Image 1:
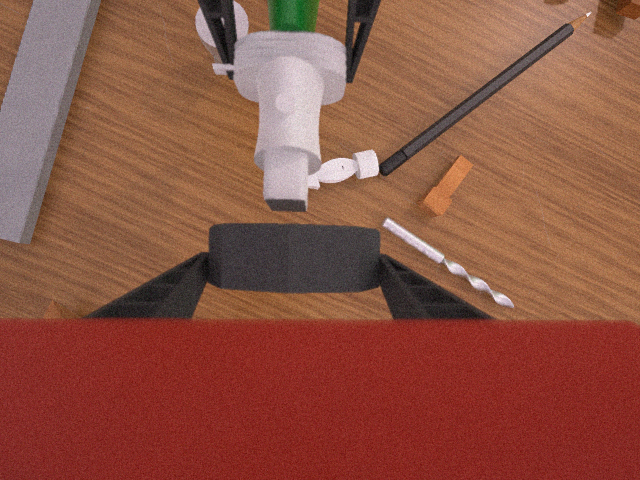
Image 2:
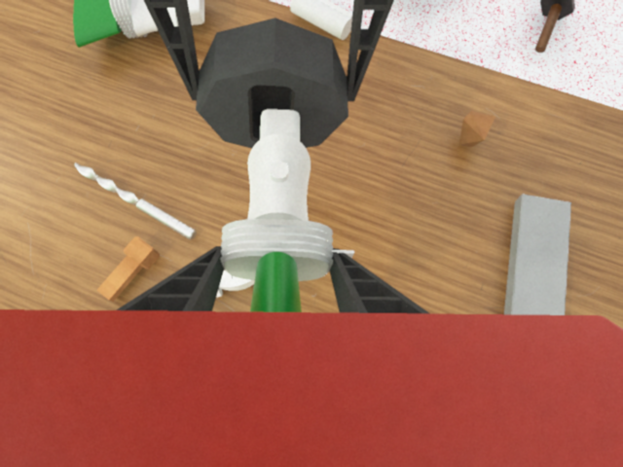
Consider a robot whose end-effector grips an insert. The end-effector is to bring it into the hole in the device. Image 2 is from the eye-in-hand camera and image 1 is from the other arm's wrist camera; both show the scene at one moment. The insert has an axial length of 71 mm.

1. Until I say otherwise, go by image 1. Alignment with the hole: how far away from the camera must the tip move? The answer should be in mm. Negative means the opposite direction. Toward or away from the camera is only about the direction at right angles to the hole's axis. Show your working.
Image 1: tip at (286, 205), hole at (297, 226)
Image 2: tip at (280, 133), hole at (271, 117)
Let g be the gap along the axis, d the offset away from image 1's camera, and s the offset to the right in image 1
s ≈ -3.3 mm
In image 1 it looks 6.5 mm out along the axis: 1.0 g - 0.03 d = 6.5
In image 2 it looks 5.4 mm out along the axis: 0.83 g + 0.56 d + 0.04 s = 5.4
Solving: g = 6.5 mm, d = 0.2 mm
So: -0.2
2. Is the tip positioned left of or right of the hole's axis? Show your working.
Tip at (286, 205), hole at (297, 226)
Gap along the axis ≈ 6.5 mm
Pushed straight in, it lands at (286, 226)
Its miss has a component of 10.6 px left
Scale that way ≈ 3.22 px/mm
Offset = 10.6 / 3.22 = 3.3 mm
So: left
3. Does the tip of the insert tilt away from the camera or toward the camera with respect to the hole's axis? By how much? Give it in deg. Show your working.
Tip at (286, 205)
50 mm back along its center line: (291, 49)
If it were straight, that would be at (291, 46)
The difference has a component of 3.2 px away from the camera
At about 1.22 px/mm, that's 3.2 / 1.22 = 2.6 mm
Its back end leans asin(2.6 / 50) = 3° that way, so its tip points toward the camera
So: toward, 3°
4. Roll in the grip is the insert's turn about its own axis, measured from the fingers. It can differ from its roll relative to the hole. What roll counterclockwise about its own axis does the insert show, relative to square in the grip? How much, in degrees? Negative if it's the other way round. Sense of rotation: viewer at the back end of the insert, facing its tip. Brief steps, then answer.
Across its tip, its midline runs from (268, 205) to (305, 206)
Square in the fingers, that would run from (268, 205) to (305, 206)
So it's rolled about 0°
So: 0
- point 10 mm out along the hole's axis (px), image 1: (297, 194)
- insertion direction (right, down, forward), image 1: [-0.02, 1.00, -0.01]
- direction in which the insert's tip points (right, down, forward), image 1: [-0.03, 1.00, -0.06]
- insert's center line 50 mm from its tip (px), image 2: (276, 275)
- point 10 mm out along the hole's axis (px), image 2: (270, 142)
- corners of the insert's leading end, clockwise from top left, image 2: (261, 109), (299, 110), (295, 154), (263, 153)
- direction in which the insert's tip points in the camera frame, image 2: [0.00, -0.95, 0.31]
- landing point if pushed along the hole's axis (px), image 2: (280, 117)
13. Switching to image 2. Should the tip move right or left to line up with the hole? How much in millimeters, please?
left, 3.3 mm
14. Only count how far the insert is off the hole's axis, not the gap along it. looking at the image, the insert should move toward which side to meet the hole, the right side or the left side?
the left side
